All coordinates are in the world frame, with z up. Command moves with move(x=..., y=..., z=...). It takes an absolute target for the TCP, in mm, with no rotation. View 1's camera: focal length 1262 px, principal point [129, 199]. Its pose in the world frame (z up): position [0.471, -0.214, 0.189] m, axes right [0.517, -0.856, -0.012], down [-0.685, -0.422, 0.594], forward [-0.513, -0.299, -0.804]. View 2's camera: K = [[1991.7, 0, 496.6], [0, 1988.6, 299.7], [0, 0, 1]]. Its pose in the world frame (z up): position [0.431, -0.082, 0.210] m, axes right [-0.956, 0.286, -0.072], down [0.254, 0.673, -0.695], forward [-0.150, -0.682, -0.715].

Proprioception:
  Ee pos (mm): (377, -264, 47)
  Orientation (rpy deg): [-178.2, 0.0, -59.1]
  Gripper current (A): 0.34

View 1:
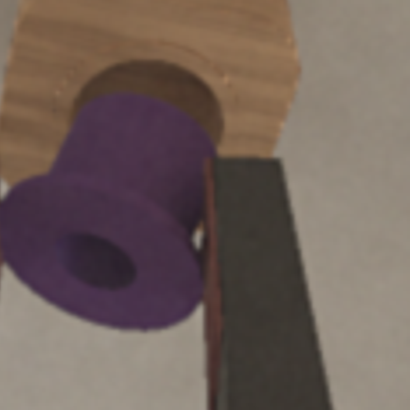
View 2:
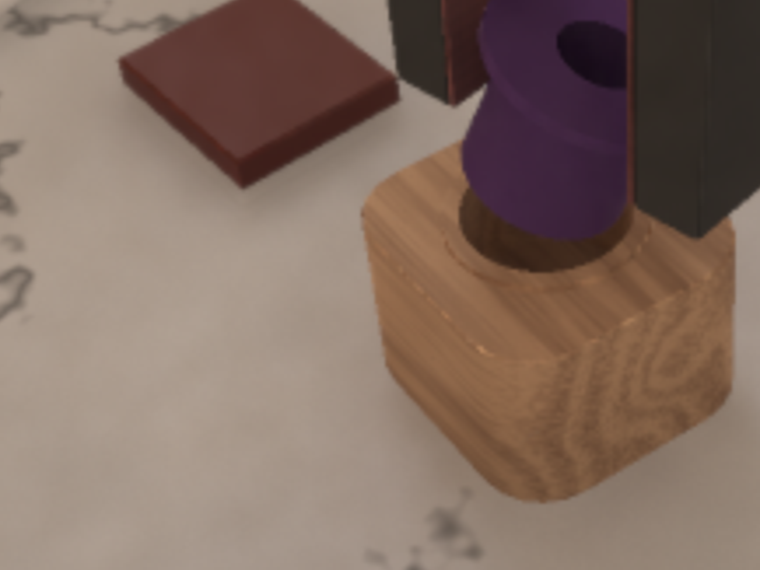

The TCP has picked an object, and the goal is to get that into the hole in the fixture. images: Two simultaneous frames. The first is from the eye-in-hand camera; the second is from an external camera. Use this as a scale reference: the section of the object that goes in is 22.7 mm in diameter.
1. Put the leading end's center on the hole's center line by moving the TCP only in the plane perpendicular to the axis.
move(x=377, y=-264, z=47)
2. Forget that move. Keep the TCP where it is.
move(x=377, y=-264, z=47)
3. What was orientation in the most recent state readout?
[-178.2, 0.0, -59.1]
